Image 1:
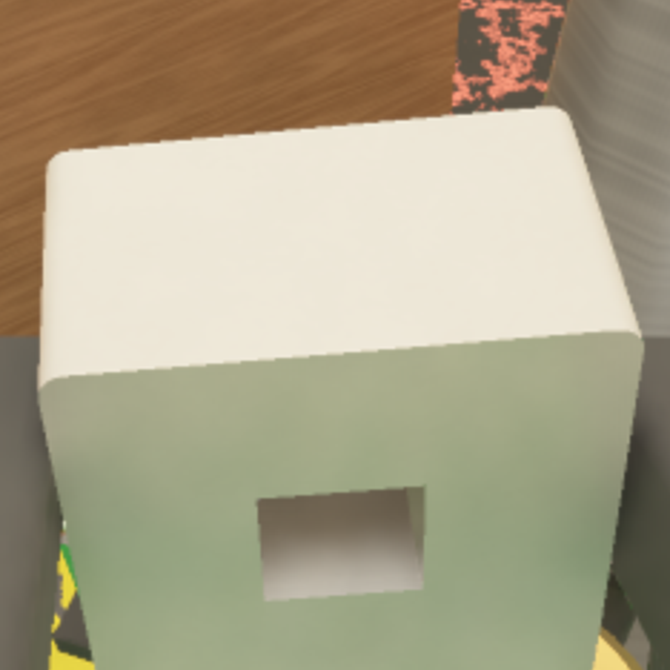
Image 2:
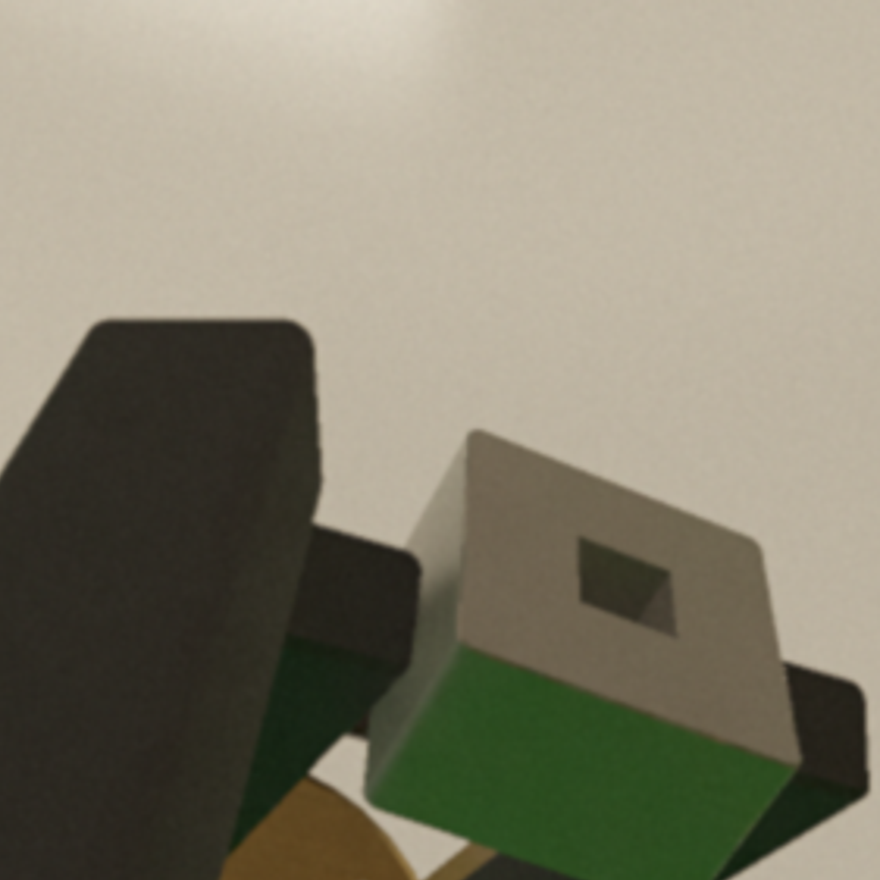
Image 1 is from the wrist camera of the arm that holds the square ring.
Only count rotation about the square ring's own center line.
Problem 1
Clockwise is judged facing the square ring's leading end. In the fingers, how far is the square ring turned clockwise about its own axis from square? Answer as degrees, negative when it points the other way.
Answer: 6
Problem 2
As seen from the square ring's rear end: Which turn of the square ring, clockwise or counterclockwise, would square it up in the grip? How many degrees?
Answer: 6° clockwise
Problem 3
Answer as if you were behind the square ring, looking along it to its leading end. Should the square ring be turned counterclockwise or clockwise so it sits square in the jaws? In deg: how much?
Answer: 6° clockwise
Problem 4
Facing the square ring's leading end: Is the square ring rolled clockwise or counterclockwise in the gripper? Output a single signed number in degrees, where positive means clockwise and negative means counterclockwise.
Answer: 6
